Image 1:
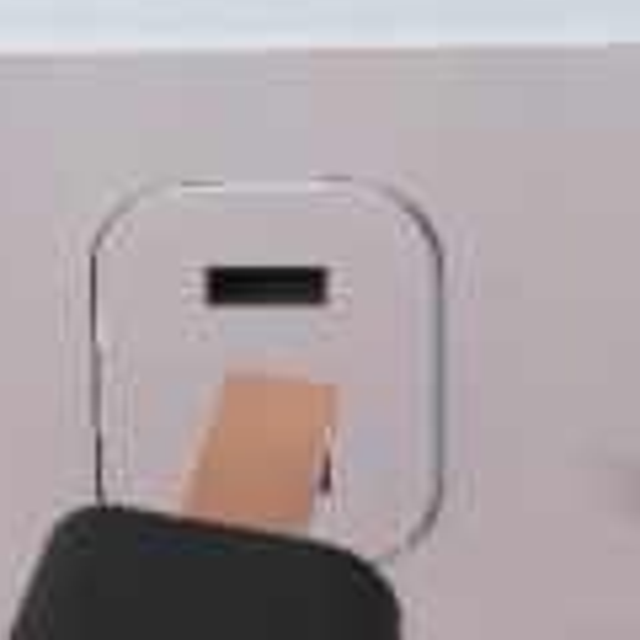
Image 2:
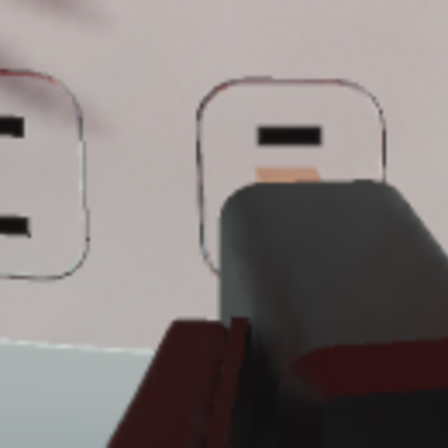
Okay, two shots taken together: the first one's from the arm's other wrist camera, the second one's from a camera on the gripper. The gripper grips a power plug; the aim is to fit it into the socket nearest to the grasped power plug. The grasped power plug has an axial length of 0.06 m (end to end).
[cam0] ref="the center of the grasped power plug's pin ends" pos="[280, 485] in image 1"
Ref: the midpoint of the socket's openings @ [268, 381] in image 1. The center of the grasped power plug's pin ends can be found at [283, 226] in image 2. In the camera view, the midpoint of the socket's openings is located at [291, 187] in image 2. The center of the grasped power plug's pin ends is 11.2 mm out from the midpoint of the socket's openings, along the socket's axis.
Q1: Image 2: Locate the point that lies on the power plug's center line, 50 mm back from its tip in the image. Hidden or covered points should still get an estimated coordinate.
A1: [380, 433]

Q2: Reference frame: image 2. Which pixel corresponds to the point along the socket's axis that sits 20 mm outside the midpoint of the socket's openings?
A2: [276, 246]

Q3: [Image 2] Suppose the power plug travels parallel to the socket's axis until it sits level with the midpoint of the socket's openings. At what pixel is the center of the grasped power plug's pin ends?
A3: [291, 194]

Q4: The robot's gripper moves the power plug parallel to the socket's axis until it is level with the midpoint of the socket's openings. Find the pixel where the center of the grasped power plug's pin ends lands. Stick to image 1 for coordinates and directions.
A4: [268, 368]

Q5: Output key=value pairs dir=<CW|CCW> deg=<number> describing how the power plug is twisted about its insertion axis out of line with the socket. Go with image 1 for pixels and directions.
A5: dir=CW deg=2.5

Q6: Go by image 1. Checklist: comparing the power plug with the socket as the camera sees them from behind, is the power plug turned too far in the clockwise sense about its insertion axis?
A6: Yes

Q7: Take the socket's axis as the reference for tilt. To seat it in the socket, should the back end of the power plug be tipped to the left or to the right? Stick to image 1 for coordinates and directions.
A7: right

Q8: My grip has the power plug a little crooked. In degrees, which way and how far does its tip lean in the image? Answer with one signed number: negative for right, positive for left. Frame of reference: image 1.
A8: -13.0°

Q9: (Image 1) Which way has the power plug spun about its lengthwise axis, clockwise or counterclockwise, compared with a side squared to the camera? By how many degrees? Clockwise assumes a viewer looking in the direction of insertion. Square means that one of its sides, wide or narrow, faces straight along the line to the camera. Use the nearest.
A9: counterclockwise, 11.2°

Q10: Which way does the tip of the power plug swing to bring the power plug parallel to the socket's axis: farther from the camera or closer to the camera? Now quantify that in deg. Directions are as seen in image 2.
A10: closer, 3.1°

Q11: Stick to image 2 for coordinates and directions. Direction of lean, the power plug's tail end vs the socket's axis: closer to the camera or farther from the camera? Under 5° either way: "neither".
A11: neither
